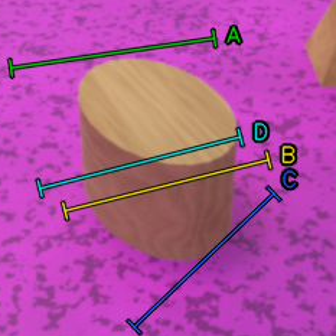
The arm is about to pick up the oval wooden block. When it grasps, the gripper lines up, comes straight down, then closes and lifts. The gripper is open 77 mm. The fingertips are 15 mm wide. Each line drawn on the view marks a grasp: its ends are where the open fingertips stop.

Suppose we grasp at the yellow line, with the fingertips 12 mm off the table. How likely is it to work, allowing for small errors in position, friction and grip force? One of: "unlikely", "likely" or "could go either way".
likely
